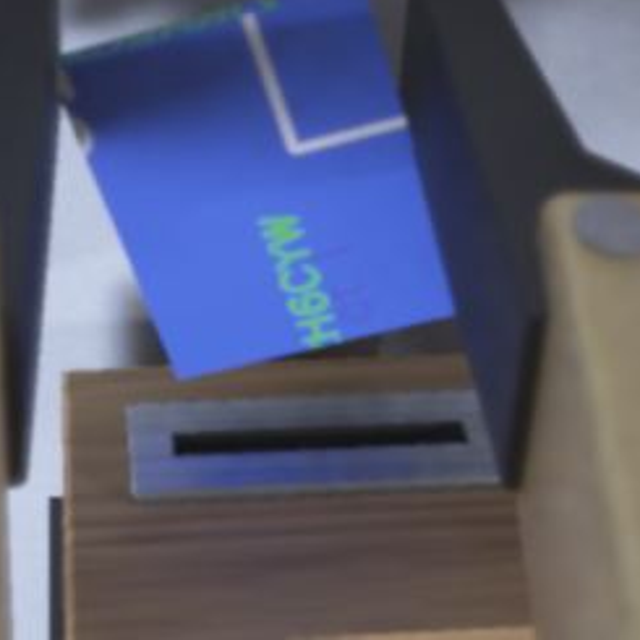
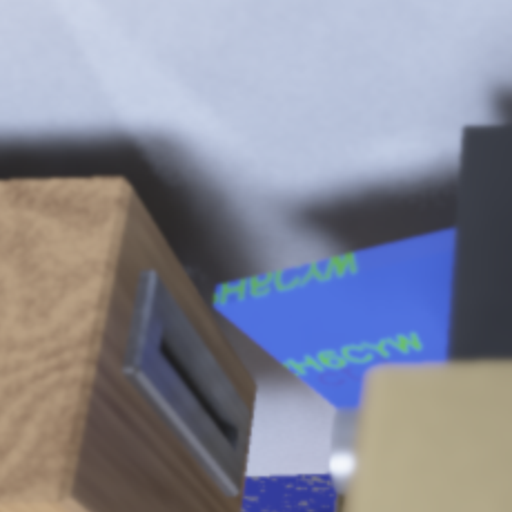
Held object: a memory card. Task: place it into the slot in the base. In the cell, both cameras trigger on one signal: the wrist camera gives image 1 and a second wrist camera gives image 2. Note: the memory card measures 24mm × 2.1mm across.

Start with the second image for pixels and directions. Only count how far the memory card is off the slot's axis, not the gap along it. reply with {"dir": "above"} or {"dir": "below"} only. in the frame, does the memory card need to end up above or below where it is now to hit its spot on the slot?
{"dir": "below"}

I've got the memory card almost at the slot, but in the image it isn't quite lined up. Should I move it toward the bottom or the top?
bottom

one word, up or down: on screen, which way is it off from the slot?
up

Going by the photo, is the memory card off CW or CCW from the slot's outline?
It's off 4° CW.

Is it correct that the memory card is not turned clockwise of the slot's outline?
No

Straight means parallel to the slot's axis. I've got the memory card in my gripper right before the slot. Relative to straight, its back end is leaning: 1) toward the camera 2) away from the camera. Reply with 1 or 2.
1

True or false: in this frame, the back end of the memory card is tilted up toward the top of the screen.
True

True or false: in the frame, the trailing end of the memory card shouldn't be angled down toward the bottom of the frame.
False

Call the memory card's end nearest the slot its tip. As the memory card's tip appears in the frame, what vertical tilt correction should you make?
Tip tilted up

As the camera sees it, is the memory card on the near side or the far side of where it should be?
the far side

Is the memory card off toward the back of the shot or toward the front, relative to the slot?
Toward the back
